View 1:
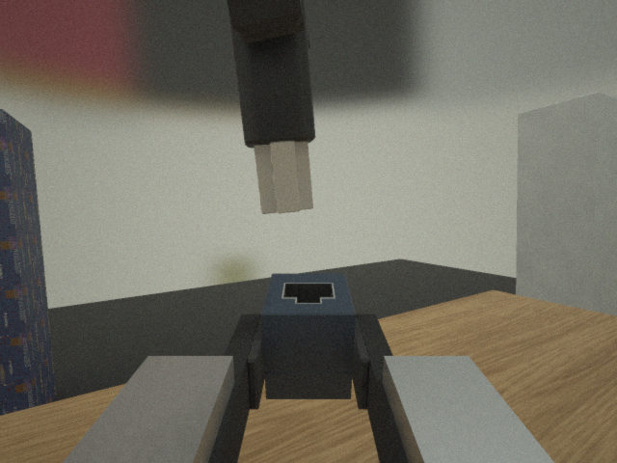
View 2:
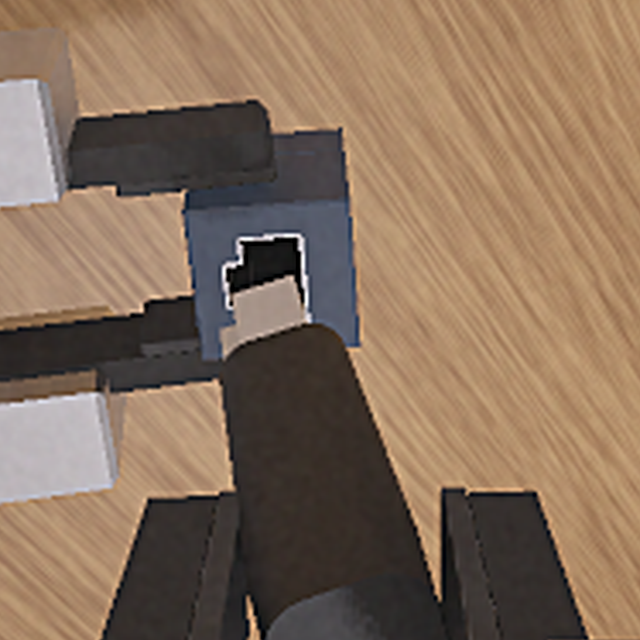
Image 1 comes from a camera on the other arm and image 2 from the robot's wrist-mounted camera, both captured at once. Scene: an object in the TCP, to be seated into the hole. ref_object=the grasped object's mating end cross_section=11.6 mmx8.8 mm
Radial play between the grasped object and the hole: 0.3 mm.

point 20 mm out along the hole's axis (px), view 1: (308, 213)
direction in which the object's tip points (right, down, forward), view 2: [-0.19, -0.30, 0.94]
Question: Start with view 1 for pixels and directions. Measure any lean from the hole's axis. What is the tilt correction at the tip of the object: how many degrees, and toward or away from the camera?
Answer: 8° away from the camera
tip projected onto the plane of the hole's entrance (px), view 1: (288, 288)
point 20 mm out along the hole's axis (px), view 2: (271, 372)
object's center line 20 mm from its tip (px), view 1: (277, 120)
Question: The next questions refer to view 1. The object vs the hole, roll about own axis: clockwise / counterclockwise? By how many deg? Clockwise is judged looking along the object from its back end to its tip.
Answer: 11° counterclockwise
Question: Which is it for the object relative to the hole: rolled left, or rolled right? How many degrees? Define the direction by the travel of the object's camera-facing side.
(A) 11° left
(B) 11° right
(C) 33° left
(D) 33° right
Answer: B
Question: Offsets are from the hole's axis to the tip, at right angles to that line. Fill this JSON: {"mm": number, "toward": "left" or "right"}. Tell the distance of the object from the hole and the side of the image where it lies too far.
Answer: {"mm": 5.1, "toward": "left"}
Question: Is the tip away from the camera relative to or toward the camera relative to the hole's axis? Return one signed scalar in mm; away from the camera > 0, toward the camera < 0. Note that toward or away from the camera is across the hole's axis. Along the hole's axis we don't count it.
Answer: +1.3
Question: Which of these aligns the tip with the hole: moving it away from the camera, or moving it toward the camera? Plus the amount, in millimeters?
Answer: 1.3 mm toward
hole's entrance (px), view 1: (308, 290)
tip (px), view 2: (277, 332)
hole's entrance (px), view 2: (274, 282)
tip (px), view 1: (286, 210)
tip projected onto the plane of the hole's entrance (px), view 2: (279, 244)
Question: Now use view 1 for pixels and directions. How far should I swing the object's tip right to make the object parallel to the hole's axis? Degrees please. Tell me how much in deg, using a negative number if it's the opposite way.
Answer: -5
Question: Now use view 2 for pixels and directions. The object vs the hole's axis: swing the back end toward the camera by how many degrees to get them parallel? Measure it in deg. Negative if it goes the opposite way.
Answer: -6
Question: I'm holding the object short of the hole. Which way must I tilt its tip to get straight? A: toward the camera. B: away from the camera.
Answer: A
